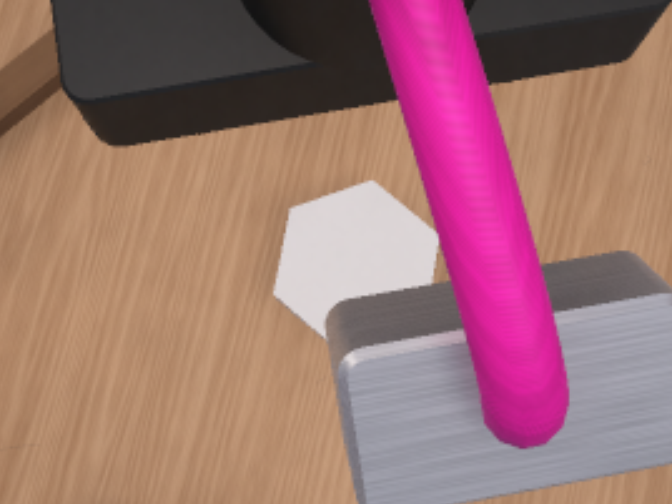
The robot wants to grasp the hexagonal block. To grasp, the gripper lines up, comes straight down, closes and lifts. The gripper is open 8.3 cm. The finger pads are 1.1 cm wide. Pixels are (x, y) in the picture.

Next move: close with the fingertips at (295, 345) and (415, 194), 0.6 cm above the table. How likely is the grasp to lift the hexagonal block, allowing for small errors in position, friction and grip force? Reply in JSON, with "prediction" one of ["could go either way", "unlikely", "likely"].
{"prediction": "likely"}
